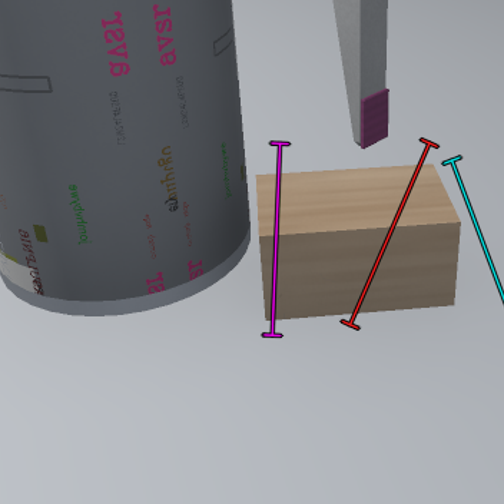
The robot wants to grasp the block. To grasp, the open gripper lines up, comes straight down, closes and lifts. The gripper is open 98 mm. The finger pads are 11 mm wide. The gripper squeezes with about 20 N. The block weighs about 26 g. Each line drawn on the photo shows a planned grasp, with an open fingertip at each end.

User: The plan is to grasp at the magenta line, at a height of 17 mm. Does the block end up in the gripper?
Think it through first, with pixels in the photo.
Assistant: Open fingertips: [280, 143] and [272, 335]
Way in: clear.
The fingers overlap it by 9 mm from their tips.
Width at the pads: 32 mm
Once gripped, the pads press on it head-on.
Weight: about 26 g
Center of mass: [353, 238], 22 mm horizontally from the middle of where it's gripped
The pads can hold that.
Answer: Yes
